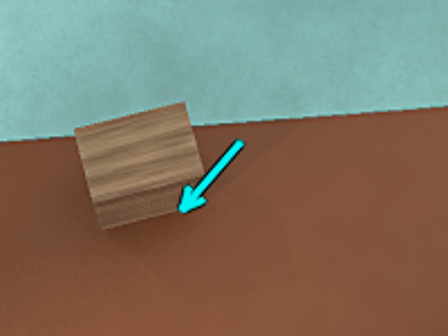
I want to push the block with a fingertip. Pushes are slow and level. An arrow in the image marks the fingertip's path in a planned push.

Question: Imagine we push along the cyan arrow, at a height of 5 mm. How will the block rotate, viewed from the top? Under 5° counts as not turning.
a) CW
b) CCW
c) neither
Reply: a
